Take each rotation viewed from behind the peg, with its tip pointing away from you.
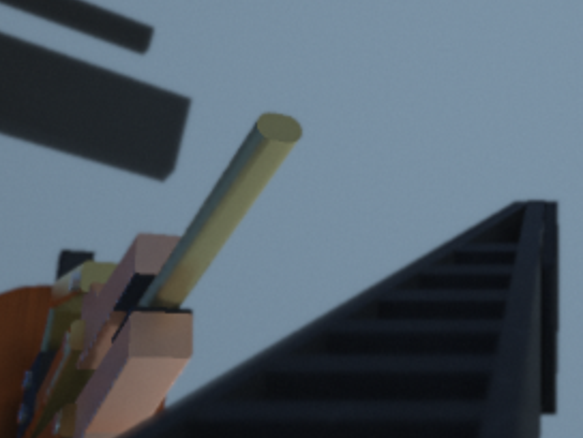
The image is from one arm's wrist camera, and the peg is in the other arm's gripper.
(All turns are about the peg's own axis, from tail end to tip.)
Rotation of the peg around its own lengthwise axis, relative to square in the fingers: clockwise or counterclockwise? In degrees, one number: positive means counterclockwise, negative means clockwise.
2
